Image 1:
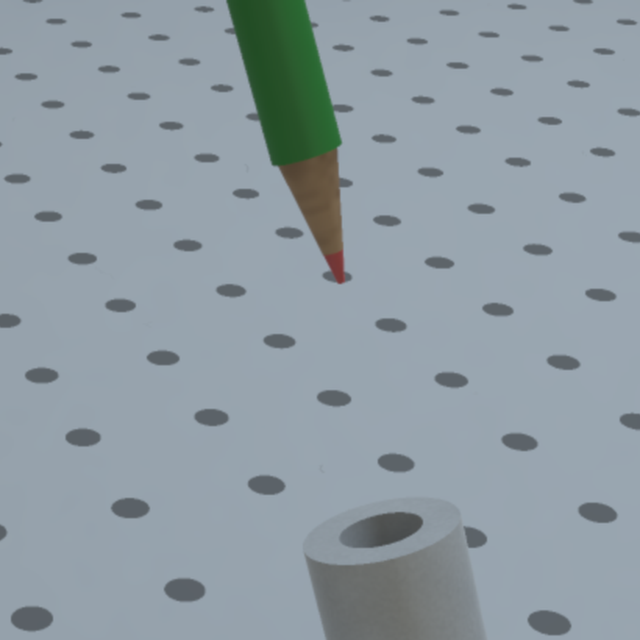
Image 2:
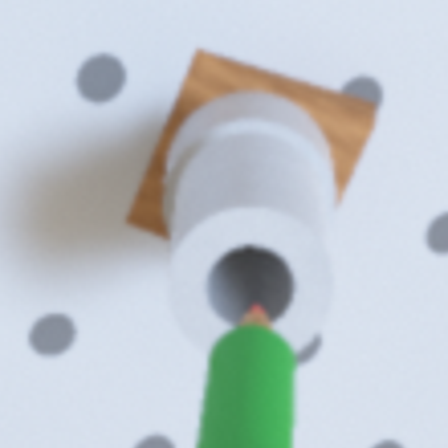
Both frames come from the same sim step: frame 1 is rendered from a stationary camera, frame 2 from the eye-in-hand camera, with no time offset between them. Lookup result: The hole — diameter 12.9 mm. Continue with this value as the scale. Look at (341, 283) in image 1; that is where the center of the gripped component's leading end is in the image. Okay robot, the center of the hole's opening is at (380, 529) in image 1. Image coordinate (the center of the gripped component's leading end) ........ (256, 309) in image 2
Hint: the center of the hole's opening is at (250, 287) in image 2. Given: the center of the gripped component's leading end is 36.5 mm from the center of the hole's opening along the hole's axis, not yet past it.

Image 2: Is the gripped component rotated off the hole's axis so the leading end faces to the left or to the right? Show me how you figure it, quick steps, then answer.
Leading end at (256, 309)
30 mm back along its center line: (249, 398)
If it were straight, that would be at (258, 396)
The difference has a component of 9.3 px to the left
At about 8.75 px/mm, that's 9.3 / 8.75 = 1.1 mm
Its rear end leans asin(1.1 / 30) = 2° that way, so its leading end points to the right
So: Right
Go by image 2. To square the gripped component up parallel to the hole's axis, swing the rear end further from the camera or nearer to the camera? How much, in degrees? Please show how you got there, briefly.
If it were straight, the gripped component would be seen about 19° from end-on
It's seen about 20° from end-on
Its rear end leans 20 - 19 = 1° further from the camera, so its leading end points nearer to the camera
So: 1 degree nearer
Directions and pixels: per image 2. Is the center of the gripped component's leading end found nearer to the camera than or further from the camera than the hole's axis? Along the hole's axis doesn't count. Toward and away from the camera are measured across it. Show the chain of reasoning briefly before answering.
Image 2: leading end at (256, 309), hole at (250, 287)
Image 1: leading end at (341, 283), hole at (380, 529)
Let g be the gap along the axis, d the offset away from image 2's camera, and s the offset to the right in image 2
s ≈ 0.9 mm
In image 2 it looks 2.9 mm out along the axis: 0.32 g + 0.95 d = 2.9
In image 1 it looks 37.2 mm out along the axis: 0.93 g - 0.36 d - 0.07 s = 37.2
Solving: g = 36.5 mm, d = -9.2 mm
So: Nearer
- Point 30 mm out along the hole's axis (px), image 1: (337, 343)
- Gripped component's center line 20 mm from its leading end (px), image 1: (306, 152)
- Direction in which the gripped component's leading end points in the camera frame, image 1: [0.31, 0.89, 0.34]
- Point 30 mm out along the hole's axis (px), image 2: (250, 360)
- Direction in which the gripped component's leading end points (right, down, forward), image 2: [0.11, -0.40, 0.91]
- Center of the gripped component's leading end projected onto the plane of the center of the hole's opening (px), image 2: (255, 226)
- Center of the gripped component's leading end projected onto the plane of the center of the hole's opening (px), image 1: (392, 505)
